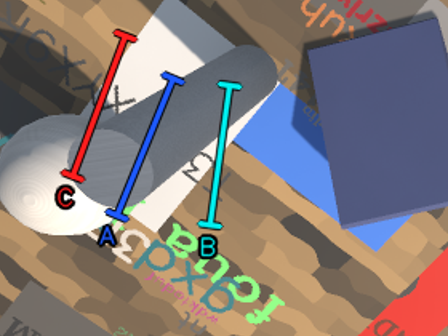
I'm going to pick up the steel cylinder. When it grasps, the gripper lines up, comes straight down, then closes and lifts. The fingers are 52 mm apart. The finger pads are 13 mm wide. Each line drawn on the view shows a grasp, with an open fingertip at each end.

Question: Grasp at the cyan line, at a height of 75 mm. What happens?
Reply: A finger catches its edge, and pushes it aside.
